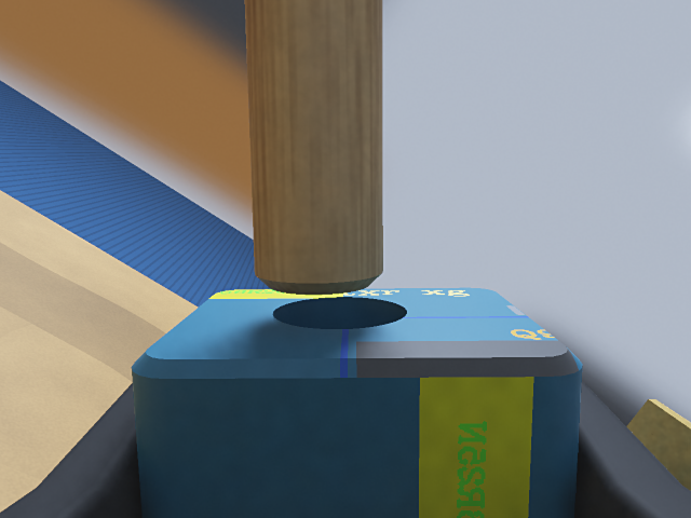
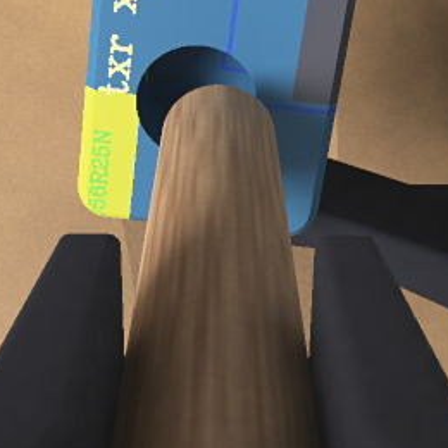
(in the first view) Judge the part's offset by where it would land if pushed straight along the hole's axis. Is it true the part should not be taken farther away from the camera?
No

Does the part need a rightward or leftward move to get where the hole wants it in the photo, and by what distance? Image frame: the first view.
Rightward, 2.1 mm

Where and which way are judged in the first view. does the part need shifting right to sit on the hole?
yes
